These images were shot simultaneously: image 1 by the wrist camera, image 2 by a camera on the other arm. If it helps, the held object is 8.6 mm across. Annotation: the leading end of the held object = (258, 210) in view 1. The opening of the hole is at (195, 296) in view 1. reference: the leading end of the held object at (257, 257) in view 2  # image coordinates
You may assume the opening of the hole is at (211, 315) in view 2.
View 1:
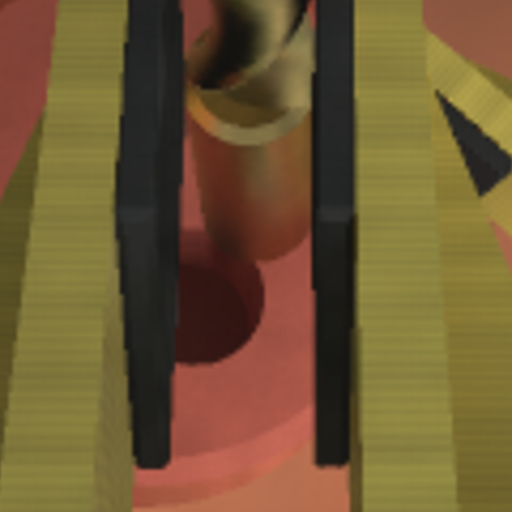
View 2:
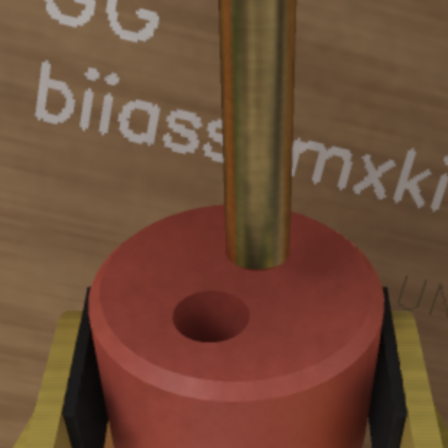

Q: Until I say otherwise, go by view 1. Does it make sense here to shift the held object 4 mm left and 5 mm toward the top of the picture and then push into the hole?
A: Not yet. That move goes the wrong way. Tilt the held object's back end 5° right and 4° toward the bottom of the picture, pivoting on its leading end. Move the held object 4 mm left and 5 mm toward the bottom of the picture. Then slide it straight in.
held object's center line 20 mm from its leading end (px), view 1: (253, 140)
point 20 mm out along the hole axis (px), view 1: (206, 256)
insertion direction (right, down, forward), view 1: [-0.11, 0.27, 0.96]
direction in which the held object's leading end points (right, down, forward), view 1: [-0.03, 0.33, 0.94]
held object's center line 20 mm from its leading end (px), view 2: (257, 115)
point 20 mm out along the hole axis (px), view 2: (205, 199)
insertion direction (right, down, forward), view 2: [0.00, 0.71, 0.71]
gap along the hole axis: 11 mm
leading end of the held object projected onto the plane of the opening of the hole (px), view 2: (257, 315)
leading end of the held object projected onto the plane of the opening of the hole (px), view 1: (249, 233)
